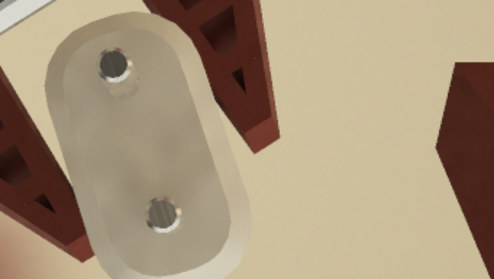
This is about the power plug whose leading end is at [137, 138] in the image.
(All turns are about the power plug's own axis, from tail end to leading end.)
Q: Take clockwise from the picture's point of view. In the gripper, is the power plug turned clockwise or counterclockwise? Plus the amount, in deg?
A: 15 degrees clockwise
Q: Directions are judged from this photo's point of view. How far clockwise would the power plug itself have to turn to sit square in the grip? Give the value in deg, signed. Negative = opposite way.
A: -15
